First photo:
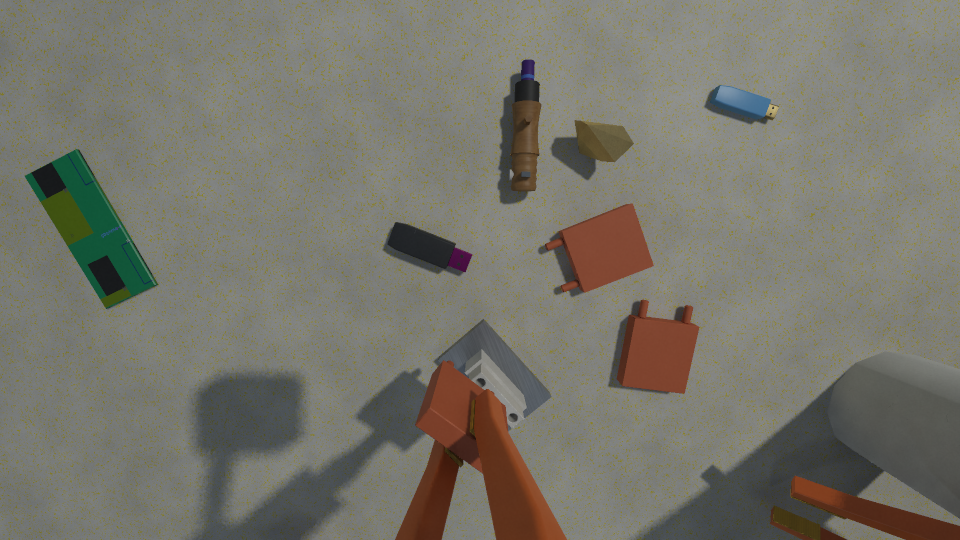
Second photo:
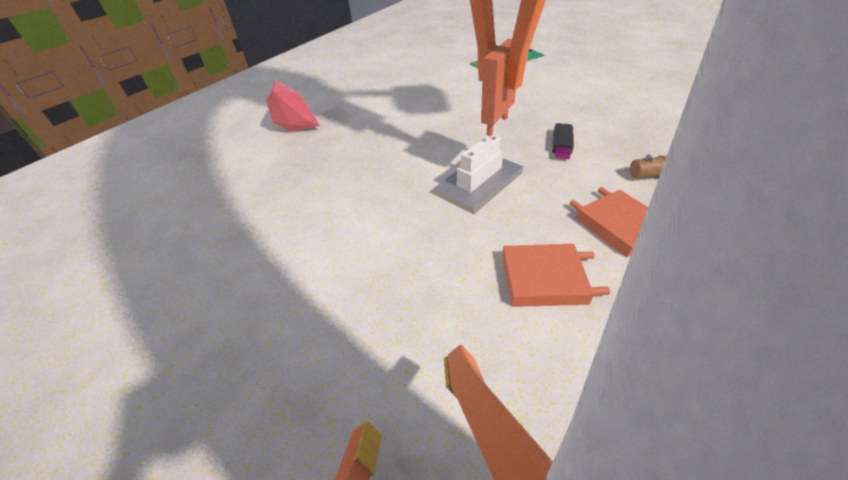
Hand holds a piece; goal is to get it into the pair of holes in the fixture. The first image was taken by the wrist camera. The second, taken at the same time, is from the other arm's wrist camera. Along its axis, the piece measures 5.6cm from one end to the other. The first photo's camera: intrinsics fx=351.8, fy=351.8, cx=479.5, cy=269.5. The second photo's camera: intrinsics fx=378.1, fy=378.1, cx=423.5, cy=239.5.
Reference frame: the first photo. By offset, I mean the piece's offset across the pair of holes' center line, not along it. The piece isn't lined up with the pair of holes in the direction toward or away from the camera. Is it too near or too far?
Too near

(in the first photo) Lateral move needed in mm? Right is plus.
14.9 mm

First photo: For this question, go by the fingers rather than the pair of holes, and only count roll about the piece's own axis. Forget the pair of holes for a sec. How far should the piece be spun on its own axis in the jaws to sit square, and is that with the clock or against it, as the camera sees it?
11 degrees with the clock

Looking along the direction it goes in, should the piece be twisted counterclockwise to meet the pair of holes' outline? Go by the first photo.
No.
